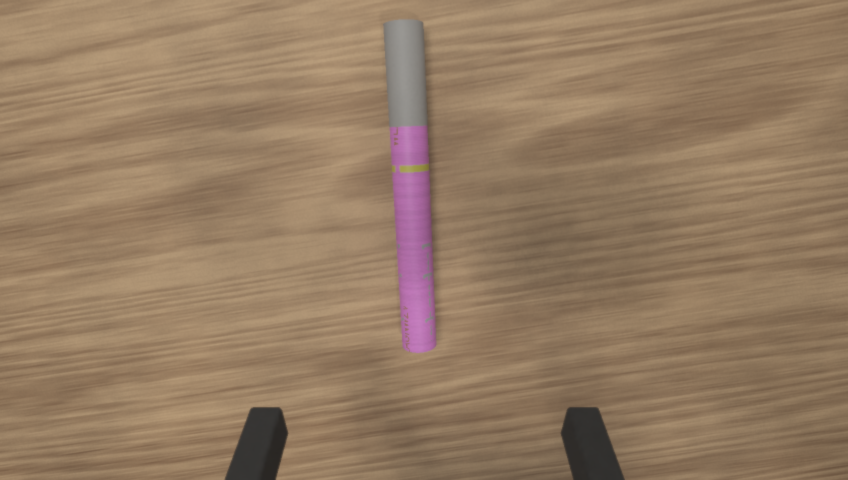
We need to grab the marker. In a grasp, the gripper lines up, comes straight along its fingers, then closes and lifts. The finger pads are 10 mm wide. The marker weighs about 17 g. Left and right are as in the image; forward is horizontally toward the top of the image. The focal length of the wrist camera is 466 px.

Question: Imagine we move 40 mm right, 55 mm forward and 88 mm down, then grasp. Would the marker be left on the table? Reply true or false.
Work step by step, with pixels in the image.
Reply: Open fingertips: [427, 187] and [605, 187]
Their height above the table: 7 mm
Way in: a finger hits the marker at [412, 212].
Answer: true
